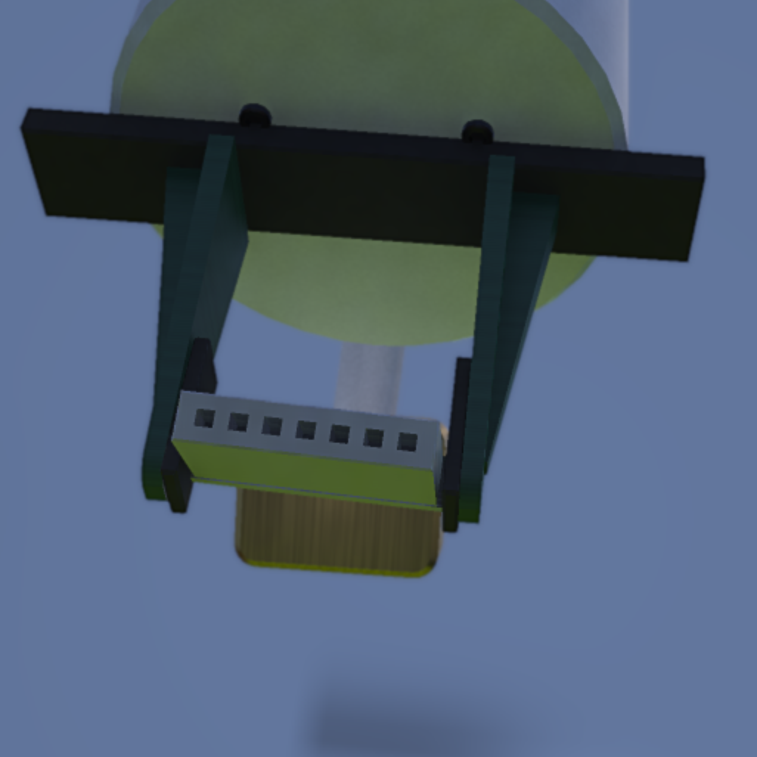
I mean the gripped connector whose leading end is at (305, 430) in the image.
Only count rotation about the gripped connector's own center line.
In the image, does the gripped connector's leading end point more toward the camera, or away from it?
Toward

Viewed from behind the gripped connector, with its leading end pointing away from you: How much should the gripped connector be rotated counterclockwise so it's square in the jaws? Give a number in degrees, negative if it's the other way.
-3

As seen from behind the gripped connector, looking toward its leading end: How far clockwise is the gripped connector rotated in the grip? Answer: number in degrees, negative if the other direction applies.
-3

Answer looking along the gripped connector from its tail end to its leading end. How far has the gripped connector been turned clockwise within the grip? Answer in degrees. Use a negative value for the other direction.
-3

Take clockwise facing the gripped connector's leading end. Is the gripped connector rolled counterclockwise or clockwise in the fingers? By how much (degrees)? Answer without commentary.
Clockwise, 3°
